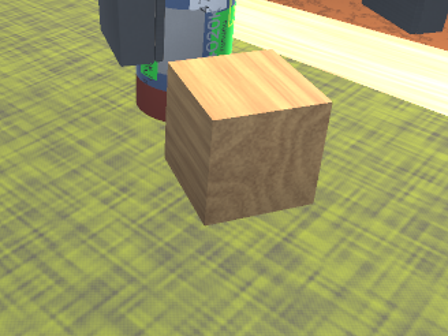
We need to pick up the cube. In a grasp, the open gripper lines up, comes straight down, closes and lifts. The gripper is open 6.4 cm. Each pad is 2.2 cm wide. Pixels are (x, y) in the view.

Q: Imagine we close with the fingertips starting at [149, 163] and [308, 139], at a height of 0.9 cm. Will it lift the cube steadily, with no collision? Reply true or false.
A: true
